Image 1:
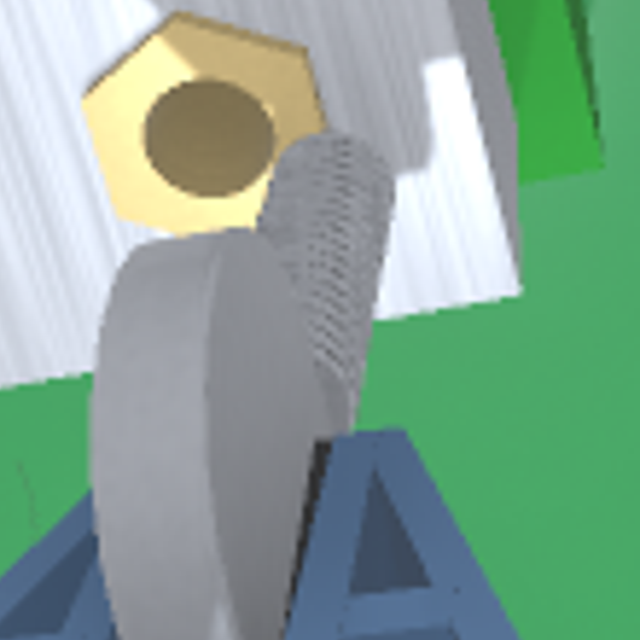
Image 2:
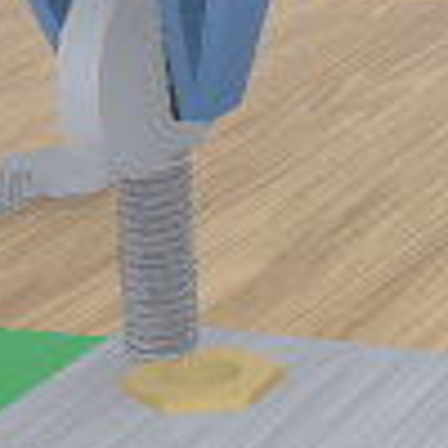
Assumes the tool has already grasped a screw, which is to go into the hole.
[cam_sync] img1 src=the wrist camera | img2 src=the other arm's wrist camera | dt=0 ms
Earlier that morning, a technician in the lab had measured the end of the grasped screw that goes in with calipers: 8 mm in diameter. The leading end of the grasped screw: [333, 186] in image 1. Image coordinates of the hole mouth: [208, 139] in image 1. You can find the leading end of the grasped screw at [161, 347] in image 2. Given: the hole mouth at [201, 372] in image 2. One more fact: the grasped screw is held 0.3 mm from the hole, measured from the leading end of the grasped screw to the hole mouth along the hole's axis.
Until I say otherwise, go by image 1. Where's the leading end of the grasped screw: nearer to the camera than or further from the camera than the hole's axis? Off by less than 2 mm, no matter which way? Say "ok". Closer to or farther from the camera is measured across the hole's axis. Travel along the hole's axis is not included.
ok
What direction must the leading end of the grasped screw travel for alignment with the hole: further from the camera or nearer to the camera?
nearer
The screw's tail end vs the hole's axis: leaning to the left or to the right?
left
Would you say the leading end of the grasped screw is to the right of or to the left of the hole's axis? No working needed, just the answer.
right
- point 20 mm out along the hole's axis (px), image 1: [150, 344]
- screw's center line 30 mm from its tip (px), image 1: [247, 537]
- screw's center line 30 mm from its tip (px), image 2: [147, 65]
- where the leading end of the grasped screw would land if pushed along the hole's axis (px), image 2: [162, 350]
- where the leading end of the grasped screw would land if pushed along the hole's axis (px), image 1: [333, 183]
